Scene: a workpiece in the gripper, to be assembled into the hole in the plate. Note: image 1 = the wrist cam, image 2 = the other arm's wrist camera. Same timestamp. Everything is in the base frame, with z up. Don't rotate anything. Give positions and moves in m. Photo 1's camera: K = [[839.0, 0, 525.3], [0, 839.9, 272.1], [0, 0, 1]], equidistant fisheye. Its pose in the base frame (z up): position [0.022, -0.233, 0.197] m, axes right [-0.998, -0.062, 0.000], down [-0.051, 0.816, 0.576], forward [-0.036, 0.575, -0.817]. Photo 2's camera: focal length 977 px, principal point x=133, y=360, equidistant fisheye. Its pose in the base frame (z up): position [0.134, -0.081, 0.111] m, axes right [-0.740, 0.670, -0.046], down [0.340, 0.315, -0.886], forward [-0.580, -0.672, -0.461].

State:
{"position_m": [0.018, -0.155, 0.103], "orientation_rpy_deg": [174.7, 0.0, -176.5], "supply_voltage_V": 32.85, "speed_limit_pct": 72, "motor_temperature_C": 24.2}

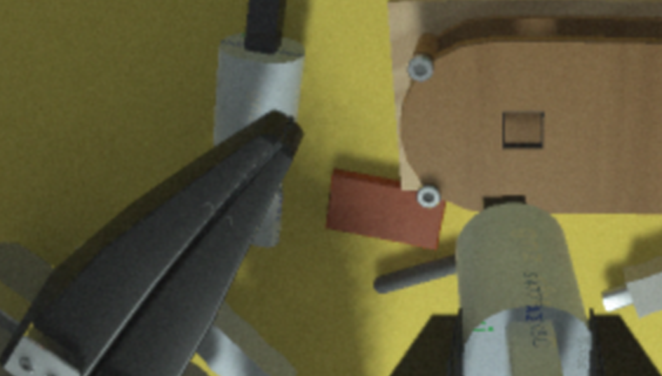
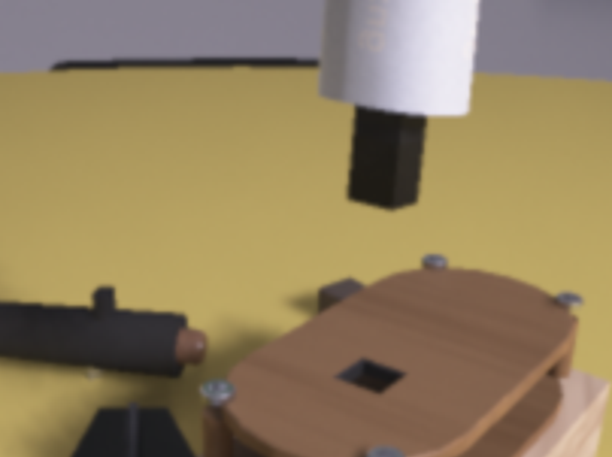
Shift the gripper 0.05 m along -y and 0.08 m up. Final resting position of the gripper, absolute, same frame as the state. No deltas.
[0.018, -0.205, 0.183]
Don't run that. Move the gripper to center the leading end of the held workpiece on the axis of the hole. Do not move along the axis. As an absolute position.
[0.015, -0.157, 0.103]
